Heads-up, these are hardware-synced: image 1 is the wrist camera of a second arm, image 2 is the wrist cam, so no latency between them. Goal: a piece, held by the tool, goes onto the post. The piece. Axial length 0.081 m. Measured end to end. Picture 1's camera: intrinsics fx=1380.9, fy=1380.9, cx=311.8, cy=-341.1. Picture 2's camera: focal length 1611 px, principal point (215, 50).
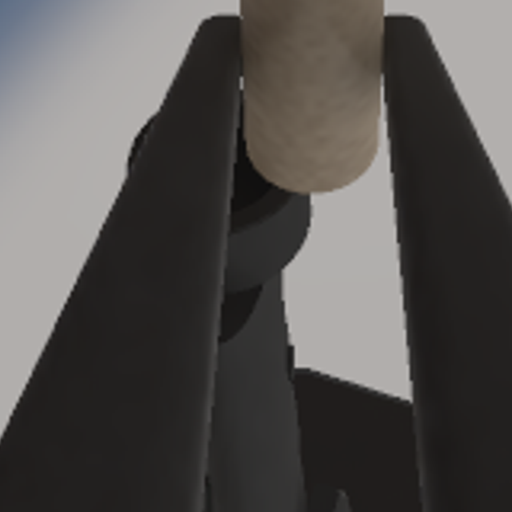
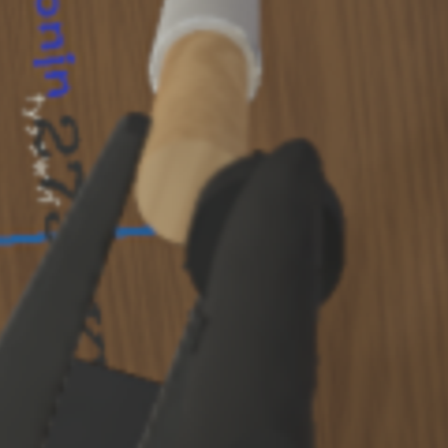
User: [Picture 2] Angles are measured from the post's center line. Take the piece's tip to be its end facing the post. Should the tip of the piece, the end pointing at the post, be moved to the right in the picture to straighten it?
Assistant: No
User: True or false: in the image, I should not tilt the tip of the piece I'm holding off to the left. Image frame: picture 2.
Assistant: False
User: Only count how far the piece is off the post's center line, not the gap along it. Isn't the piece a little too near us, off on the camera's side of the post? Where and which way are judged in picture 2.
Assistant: No
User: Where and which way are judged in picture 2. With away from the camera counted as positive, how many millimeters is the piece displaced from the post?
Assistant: 2.8 mm
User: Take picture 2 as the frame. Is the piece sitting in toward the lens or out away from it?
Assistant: out
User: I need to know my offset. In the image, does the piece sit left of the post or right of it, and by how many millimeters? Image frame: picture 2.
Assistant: Right of it, 10.0 mm
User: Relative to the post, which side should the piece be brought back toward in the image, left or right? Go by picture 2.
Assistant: Left
